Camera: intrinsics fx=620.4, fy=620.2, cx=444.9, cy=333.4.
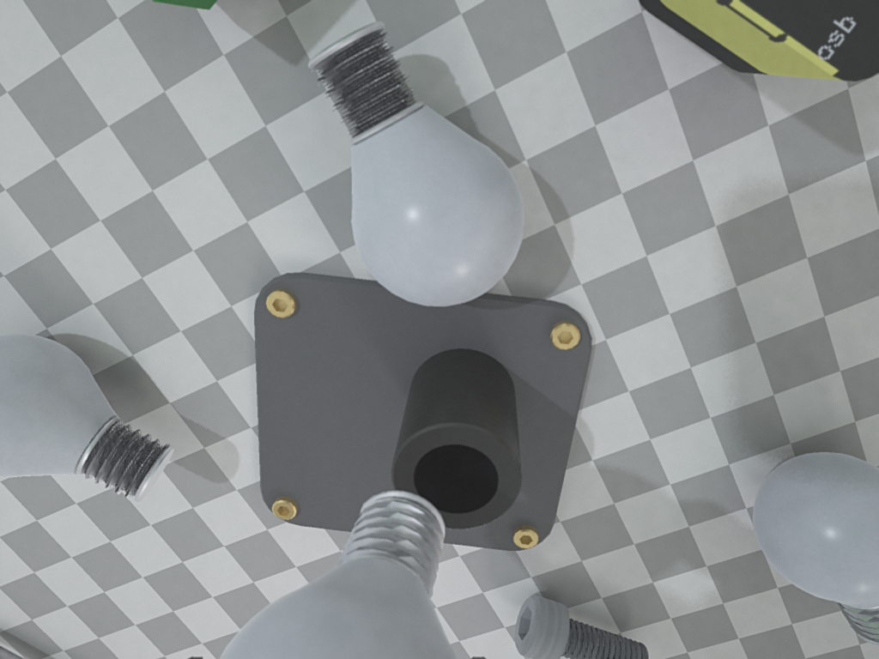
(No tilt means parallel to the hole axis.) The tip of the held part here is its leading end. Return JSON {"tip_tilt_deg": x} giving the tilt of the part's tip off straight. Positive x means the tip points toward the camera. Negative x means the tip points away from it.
{"tip_tilt_deg": 2}
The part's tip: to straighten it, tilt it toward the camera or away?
Away, by 2°.
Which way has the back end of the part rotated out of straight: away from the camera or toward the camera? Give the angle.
Away from the camera, 2°
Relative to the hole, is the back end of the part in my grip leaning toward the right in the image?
No
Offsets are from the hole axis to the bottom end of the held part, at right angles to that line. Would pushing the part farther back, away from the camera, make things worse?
No
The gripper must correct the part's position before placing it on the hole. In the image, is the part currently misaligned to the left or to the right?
To the left
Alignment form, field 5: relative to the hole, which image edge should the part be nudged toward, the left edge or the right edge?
Right edge
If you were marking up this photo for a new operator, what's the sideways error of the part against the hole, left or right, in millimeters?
Left, 6.6 mm
